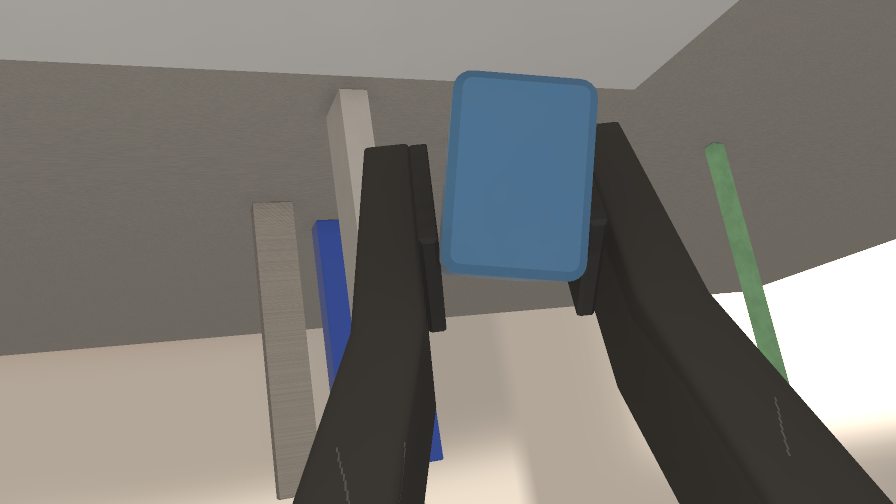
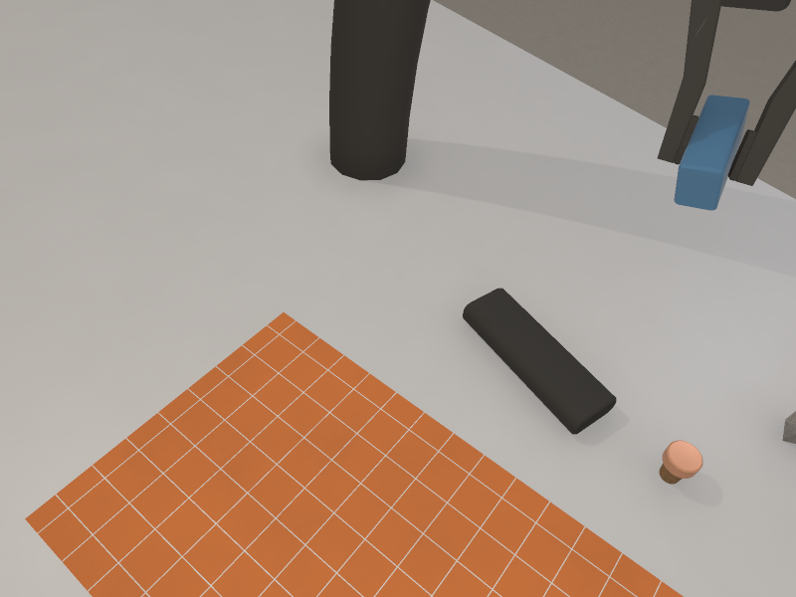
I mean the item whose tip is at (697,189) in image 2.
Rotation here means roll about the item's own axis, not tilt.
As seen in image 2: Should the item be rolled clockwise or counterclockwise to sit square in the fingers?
Clockwise
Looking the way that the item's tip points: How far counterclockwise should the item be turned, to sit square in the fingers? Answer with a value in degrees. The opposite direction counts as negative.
10
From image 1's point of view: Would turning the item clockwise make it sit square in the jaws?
No
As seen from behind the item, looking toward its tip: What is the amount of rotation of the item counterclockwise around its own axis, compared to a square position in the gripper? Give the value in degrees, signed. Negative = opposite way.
-10
